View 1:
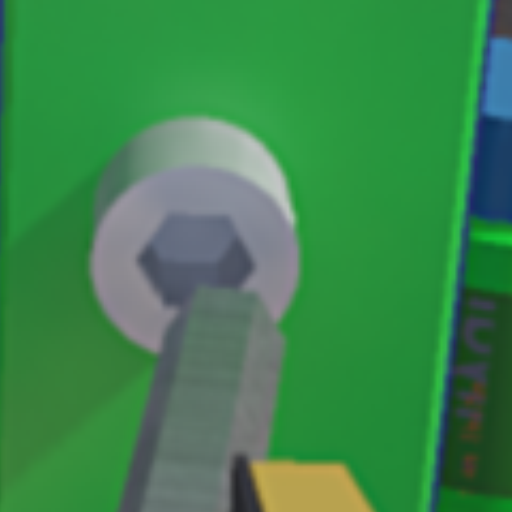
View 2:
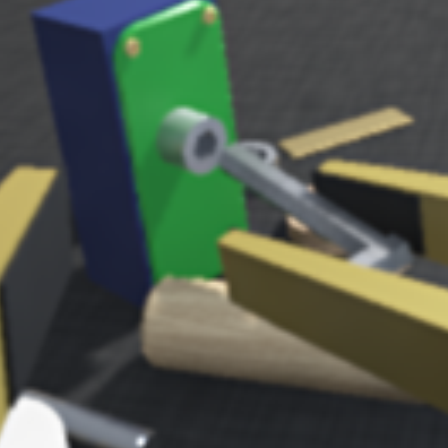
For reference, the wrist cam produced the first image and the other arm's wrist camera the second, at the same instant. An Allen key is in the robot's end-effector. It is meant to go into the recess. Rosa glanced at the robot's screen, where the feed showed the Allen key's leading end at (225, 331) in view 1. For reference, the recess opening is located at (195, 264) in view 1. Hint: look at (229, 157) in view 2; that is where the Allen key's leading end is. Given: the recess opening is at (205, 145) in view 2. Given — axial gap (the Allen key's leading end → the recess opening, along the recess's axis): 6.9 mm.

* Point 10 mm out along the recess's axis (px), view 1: (198, 312)
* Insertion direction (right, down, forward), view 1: [0.06, -0.38, 0.92]
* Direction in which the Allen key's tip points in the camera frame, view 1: [0.19, -0.47, 0.86]
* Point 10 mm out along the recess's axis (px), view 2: (229, 154)
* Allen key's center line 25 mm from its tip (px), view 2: (284, 193)
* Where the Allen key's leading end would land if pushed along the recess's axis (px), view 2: (212, 151)
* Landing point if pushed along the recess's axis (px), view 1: (222, 298)
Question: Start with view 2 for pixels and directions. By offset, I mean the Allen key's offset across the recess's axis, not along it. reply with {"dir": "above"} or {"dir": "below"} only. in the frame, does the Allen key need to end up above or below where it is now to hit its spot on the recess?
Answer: {"dir": "above"}
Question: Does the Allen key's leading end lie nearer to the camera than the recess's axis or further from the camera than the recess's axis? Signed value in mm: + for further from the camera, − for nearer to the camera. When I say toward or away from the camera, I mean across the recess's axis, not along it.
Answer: 4
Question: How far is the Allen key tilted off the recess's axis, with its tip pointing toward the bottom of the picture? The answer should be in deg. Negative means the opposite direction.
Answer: -10
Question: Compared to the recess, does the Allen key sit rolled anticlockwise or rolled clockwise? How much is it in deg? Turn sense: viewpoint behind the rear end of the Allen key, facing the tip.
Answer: 1° anticlockwise
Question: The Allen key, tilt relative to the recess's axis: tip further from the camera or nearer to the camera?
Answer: Further
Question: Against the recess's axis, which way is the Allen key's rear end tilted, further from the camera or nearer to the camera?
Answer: Nearer
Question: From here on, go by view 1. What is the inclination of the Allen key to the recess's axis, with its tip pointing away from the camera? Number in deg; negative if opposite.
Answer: -5
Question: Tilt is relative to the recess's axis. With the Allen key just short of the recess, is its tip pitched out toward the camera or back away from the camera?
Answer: Out toward the camera
